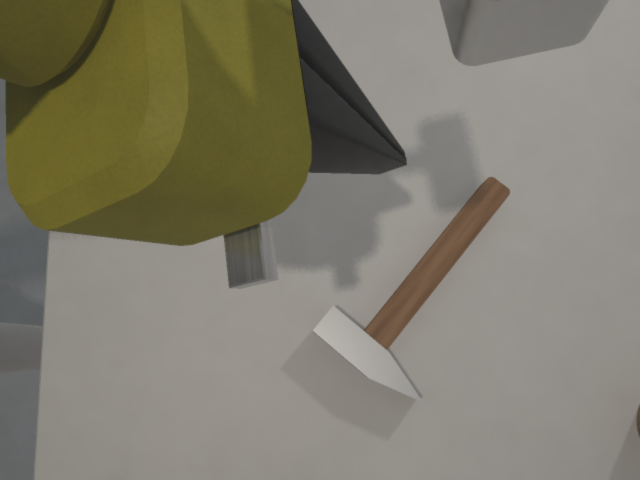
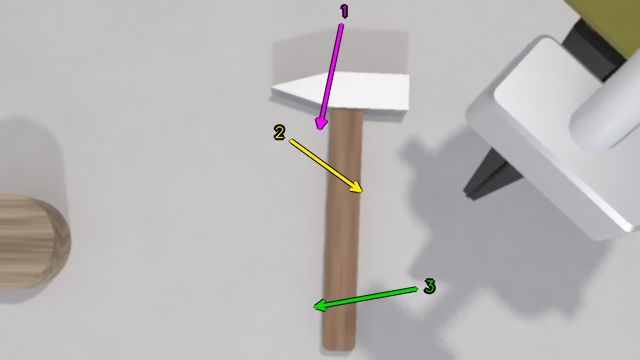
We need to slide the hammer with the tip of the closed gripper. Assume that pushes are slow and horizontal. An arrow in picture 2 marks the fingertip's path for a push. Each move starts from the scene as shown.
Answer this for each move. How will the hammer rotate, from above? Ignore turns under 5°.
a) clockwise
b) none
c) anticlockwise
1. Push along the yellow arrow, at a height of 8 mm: c
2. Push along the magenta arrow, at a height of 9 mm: c
